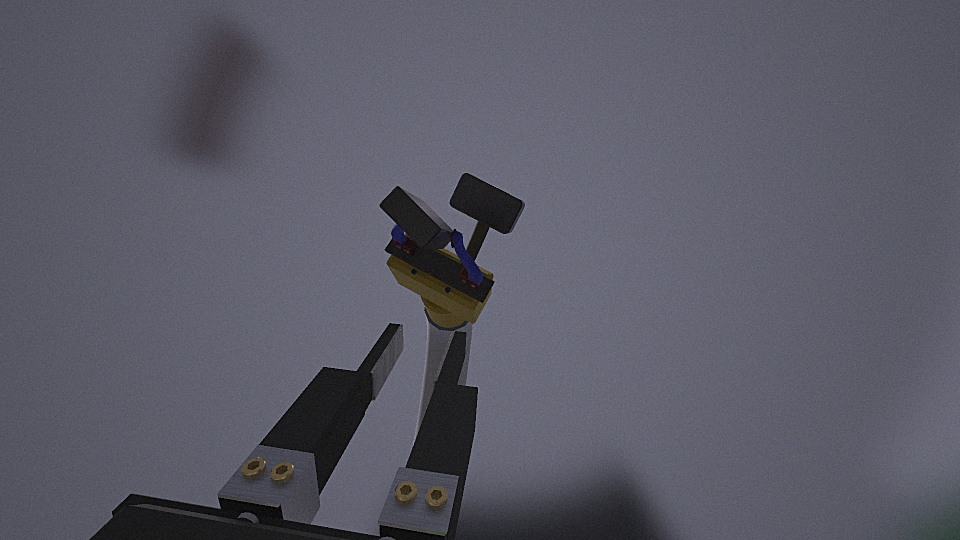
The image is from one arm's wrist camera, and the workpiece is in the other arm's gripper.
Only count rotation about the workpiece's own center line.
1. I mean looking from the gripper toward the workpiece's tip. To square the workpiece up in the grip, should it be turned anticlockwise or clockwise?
Clockwise
